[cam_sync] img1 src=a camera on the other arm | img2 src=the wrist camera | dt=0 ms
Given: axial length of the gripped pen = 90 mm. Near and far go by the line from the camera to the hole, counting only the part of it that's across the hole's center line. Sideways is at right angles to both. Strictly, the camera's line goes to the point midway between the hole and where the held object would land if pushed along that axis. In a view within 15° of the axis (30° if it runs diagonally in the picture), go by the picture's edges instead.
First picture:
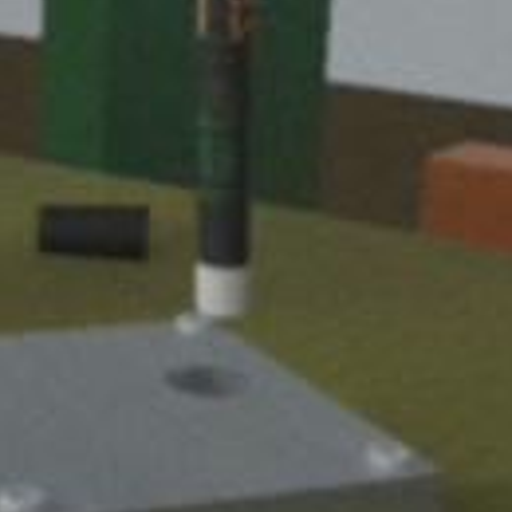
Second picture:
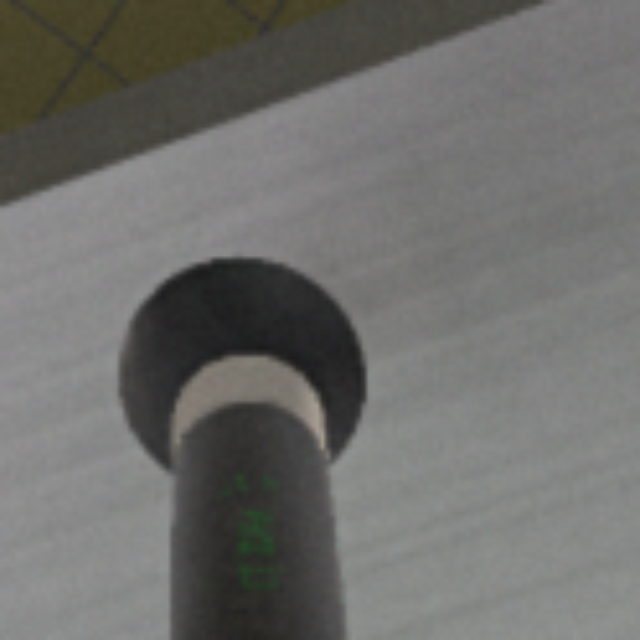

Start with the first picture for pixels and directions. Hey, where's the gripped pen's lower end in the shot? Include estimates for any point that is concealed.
(223, 310)
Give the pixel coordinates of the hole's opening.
(211, 381)
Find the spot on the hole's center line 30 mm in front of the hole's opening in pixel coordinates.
(222, 205)
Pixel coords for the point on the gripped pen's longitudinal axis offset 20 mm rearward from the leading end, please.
(224, 195)
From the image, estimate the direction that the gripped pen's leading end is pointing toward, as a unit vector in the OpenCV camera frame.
[0.02, 0.92, 0.40]
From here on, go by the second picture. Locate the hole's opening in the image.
(241, 379)
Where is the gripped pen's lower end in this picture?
(247, 420)
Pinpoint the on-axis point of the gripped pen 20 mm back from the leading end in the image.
(254, 549)
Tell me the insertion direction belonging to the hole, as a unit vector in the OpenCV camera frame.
[0.13, -0.29, 0.95]
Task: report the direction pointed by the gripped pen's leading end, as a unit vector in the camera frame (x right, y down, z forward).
[0.00, -0.35, 0.94]
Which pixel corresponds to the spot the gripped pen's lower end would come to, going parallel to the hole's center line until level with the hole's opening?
(271, 363)
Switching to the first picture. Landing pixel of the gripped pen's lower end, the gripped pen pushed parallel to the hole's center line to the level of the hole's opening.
(219, 385)
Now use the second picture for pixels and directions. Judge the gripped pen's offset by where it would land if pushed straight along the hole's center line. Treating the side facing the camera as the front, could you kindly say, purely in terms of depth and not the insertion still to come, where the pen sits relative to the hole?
In front of it
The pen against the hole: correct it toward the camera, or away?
away
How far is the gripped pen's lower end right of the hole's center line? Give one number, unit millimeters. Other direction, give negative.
1.3
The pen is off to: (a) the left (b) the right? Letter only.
b
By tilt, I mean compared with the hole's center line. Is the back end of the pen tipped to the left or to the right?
right
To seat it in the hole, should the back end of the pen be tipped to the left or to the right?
left
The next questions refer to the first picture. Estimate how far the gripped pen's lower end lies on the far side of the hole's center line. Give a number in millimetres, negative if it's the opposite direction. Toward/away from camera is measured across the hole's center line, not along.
-1.7
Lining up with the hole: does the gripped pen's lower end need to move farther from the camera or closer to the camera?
farther
